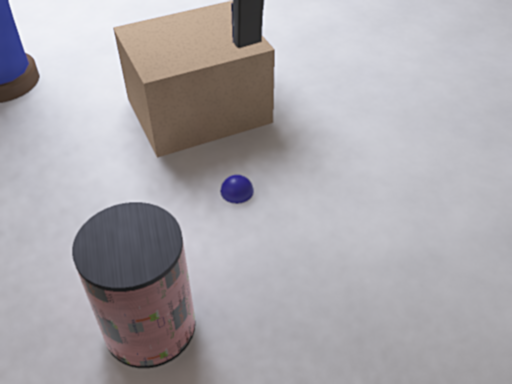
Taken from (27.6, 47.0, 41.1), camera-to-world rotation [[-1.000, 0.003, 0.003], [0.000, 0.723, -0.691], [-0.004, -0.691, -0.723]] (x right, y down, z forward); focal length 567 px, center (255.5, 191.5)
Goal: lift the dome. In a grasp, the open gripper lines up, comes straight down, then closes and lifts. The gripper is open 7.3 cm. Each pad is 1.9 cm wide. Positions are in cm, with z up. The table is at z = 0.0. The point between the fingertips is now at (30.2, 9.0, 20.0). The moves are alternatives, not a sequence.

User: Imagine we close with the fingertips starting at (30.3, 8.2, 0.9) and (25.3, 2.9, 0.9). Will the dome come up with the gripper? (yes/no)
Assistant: no

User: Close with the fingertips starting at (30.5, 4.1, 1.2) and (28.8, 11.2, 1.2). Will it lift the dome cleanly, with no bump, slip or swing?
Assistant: No
